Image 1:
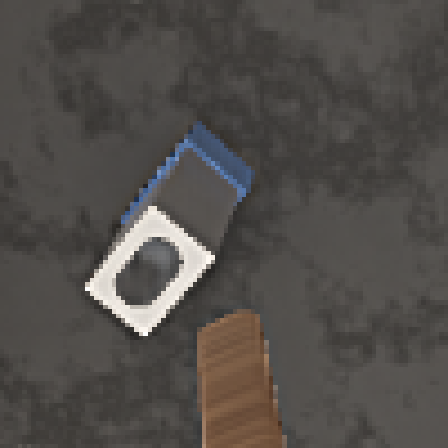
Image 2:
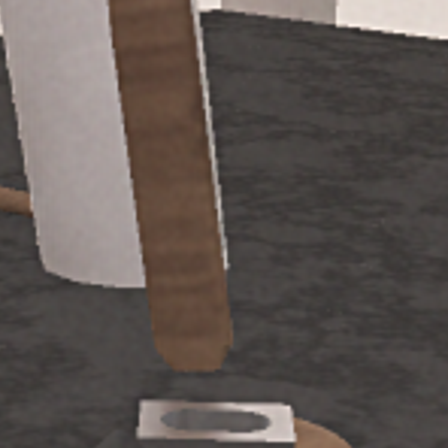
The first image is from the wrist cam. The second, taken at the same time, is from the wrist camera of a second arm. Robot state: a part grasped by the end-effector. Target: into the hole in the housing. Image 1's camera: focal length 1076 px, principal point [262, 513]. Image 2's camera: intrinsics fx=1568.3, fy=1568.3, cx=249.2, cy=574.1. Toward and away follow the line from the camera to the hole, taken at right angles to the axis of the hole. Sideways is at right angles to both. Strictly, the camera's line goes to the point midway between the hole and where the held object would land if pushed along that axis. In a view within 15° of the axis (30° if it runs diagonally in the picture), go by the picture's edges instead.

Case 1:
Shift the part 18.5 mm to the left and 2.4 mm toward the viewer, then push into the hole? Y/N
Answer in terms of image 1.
No. Swing the part's tail end 9° to the left and 7° away from the viewer, pivoting on its leading end. Twist it 27° anticlockwise, as seen from its tail end. Then make that move, and guide it straight in.
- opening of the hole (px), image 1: [148, 273]
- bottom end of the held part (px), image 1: [227, 325]
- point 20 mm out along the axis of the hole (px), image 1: [126, 315]
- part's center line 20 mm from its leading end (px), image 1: [233, 366]
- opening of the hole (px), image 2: [216, 420]
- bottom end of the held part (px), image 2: [196, 368]
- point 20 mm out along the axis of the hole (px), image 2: [220, 291]
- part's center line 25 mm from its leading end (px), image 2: [176, 211]
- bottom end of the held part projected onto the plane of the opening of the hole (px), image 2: [196, 379]
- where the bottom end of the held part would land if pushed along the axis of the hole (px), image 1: [228, 321]
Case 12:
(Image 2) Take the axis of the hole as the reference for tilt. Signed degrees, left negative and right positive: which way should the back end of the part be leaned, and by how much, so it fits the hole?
+9°
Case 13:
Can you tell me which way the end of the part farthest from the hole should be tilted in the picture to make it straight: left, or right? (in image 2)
Right
